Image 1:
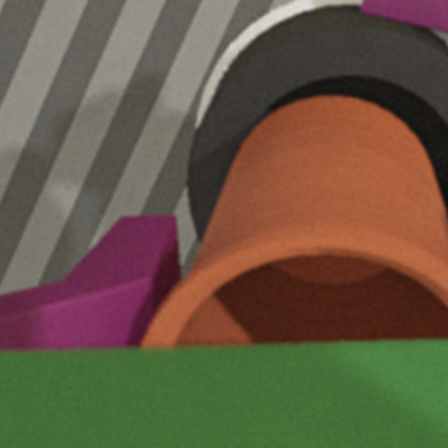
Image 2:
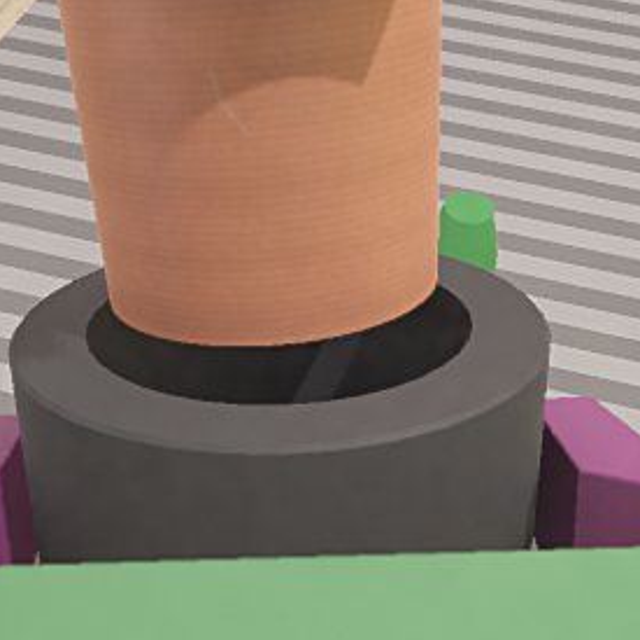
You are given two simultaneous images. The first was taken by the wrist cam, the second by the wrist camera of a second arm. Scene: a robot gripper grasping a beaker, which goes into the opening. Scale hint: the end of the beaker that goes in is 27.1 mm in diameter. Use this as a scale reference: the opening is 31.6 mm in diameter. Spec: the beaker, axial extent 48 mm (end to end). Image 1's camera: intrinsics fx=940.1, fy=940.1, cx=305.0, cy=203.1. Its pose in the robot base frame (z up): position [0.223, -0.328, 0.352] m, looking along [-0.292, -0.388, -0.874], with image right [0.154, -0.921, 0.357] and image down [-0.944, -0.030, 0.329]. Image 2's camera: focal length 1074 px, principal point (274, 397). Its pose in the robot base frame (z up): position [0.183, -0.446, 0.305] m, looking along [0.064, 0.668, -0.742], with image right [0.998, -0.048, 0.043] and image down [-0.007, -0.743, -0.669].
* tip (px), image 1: (331, 195)
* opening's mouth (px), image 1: (349, 191)
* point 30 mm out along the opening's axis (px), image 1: (356, 286)
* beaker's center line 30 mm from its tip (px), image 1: (327, 305)
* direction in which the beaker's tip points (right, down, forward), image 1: [0.04, -0.38, 0.92]
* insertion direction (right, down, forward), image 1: [0.02, -0.34, 0.94]
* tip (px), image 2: (273, 281)
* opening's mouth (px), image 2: (278, 318)
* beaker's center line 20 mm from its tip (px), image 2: (253, 29)
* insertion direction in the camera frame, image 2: [0.03, 0.90, 0.44]
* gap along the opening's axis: 2 mm
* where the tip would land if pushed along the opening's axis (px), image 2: (274, 308)
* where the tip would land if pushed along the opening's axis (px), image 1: (331, 189)

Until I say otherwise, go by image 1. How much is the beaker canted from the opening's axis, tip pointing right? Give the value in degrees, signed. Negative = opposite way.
1

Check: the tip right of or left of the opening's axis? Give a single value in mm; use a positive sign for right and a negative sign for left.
-2

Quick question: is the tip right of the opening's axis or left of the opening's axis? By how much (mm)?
left, 2 mm

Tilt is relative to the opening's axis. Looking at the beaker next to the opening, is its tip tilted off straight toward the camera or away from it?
Its tip is tilted off toward the camera.

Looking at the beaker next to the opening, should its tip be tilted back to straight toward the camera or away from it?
Its tip should be tilted back away from the camera.

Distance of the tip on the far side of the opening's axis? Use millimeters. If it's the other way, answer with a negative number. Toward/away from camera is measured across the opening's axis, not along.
0

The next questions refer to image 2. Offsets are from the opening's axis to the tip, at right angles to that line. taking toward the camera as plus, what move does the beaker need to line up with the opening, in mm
+2 mm

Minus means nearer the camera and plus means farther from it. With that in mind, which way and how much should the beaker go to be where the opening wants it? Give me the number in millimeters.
-2 mm
